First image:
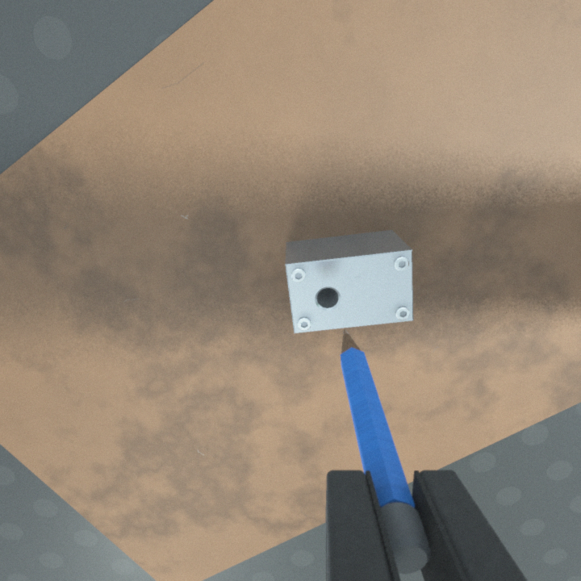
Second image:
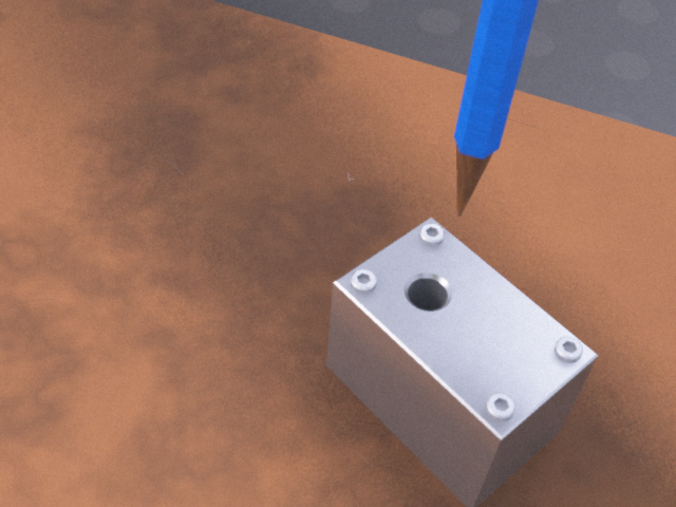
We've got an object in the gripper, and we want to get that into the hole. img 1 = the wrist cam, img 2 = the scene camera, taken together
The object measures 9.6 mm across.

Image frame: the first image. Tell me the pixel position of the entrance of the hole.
[327, 298]
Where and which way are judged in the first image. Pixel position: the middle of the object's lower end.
[344, 330]
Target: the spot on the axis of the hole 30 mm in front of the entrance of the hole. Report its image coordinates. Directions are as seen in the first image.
[334, 327]
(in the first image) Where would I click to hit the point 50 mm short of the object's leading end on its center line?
[365, 408]
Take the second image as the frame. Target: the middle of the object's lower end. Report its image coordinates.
[459, 214]
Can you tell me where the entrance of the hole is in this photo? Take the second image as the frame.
[428, 291]
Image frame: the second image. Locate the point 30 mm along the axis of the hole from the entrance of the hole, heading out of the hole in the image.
[445, 214]
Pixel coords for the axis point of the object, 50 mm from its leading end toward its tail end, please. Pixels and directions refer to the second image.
[502, 33]
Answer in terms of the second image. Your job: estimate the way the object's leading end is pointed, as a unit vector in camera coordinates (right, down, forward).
[-0.05, 0.63, 0.77]
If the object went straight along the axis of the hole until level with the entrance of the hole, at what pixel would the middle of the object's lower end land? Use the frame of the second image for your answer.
[438, 301]
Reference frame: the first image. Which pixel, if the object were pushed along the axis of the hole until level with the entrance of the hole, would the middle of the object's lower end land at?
[336, 298]
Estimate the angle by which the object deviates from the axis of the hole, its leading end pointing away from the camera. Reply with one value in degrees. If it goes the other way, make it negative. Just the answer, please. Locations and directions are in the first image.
0.0
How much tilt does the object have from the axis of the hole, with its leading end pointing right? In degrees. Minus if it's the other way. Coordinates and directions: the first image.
0.0
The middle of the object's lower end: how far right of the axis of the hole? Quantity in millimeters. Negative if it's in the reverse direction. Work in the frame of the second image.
3.1
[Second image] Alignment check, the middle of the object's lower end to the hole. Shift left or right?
left
